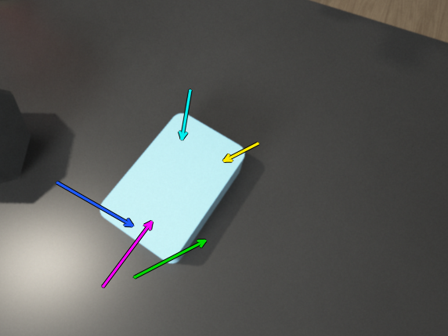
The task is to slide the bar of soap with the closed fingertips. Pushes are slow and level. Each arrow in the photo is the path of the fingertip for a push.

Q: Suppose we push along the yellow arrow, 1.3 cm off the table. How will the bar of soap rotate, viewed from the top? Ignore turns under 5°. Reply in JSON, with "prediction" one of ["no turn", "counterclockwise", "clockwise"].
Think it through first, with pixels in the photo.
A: The push goes from (257, 143) to (224, 160).
In the photo, it goes mostly left.
The center of mass is at (177, 186).
The push's line passes through the center of mass.
Pushing left, through the center of mass, slides it with almost no turn.
Answer: {"prediction": "no turn"}
